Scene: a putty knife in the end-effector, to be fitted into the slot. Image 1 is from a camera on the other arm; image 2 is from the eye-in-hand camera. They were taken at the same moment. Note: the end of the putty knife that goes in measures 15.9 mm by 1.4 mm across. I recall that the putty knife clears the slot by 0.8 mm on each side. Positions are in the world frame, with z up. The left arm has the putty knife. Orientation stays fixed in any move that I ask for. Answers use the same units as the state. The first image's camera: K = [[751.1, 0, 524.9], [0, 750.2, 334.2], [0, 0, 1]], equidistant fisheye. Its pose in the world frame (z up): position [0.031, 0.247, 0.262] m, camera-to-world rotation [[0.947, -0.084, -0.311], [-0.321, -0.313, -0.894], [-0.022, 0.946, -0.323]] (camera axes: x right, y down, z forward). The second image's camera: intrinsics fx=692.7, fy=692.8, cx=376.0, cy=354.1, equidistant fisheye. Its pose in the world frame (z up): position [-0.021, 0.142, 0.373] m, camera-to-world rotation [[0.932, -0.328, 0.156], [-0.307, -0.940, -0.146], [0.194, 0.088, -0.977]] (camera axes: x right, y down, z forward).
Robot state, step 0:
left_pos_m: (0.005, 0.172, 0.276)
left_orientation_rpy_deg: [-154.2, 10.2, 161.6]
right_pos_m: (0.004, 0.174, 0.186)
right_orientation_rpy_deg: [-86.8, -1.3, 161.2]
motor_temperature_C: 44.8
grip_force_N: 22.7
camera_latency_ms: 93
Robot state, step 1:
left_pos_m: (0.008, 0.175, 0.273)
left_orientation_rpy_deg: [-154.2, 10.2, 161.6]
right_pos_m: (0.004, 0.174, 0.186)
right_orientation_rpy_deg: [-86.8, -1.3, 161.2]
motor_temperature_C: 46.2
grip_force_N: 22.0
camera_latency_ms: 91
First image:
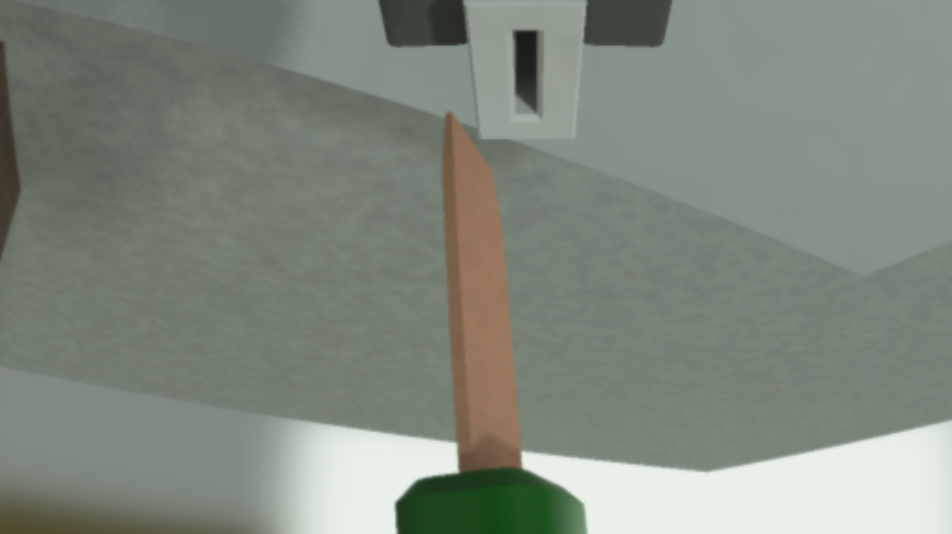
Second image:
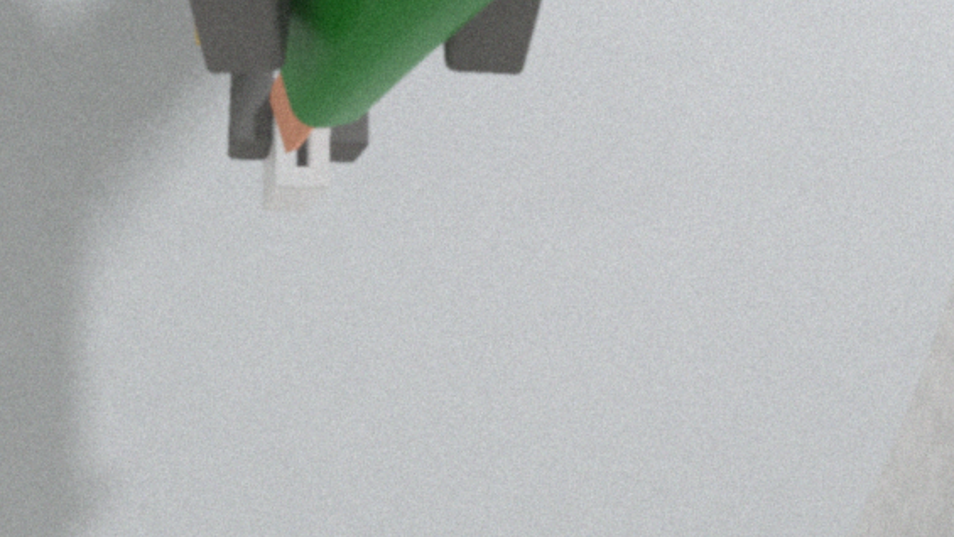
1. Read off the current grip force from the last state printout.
22.0 N
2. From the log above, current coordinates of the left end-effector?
(0.008, 0.175, 0.273)
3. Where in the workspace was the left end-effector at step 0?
(0.005, 0.172, 0.276)
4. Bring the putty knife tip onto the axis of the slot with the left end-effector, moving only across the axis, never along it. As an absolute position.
(0.015, 0.173, 0.273)
